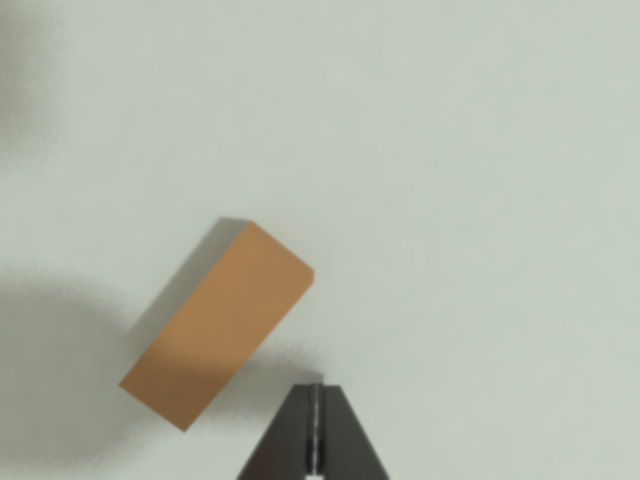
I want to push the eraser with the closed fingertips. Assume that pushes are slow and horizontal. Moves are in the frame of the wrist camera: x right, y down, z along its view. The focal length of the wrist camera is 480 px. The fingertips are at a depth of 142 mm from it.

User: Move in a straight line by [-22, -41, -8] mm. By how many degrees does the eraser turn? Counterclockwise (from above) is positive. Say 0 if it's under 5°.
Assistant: 43
